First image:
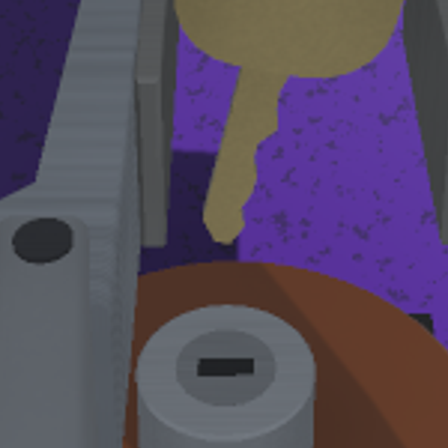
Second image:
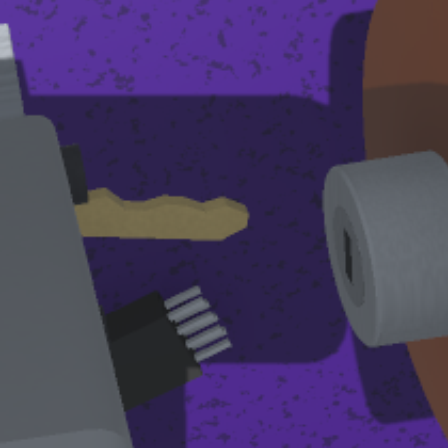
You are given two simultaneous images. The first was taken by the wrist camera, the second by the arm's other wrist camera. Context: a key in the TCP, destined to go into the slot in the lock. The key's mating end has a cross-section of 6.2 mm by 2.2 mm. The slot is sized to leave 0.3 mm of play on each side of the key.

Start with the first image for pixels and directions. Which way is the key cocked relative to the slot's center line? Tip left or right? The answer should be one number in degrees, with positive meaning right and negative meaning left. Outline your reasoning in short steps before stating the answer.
Tip at (222, 236)
30 mm back along its center line: (275, 37)
If it were straight, that would be at (221, 35)
The difference has a component of 55.0 px right
At about 8.61 px/mm, that's 55.0 / 8.61 = 6.4 mm
Its rear end leans asin(6.4 / 30) = 12° that way, so its tip points left
So: -12
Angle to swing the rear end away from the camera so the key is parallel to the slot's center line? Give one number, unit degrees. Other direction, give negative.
-1
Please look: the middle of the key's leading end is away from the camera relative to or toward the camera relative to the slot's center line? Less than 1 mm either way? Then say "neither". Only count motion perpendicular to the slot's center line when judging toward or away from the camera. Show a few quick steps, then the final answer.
The first image: tip at (222, 236), slot at (225, 367)
The second image: tip at (245, 216), slot at (348, 256)
Let g be the gap along the axis, d the offset away from the first image's camera, and s the offset to the right in the first image
s ≈ -0.3 mm
In the first image it looks 15.5 mm out along the axis: 0.7 g + 0.72 d = 15.5
In the second image it looks 11.4 mm out along the axis: 0.98 g + 0.18 d - 0.13 s = 11.4
Solving: g = 9.3 mm, d = 12.5 mm
So: away
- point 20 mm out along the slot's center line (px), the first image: (224, 238)
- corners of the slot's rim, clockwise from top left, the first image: (198, 358), (253, 357), (254, 375), (197, 376)
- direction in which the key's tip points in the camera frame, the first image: [-0.22, 0.88, 0.43]
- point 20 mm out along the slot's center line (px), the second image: (180, 282)
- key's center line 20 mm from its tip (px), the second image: (89, 211)
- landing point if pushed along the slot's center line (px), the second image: (319, 204)
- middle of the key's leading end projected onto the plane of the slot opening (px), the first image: (223, 293)
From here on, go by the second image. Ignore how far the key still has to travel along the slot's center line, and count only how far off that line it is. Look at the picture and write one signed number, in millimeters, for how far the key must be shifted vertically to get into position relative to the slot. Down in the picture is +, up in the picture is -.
+6.8 mm
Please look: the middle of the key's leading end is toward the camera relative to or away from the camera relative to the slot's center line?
away
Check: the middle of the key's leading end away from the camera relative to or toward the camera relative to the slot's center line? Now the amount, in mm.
away, 10.5 mm
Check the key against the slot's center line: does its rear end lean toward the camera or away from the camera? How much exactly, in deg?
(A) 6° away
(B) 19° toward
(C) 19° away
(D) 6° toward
D
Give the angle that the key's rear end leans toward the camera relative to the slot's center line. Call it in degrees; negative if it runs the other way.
6
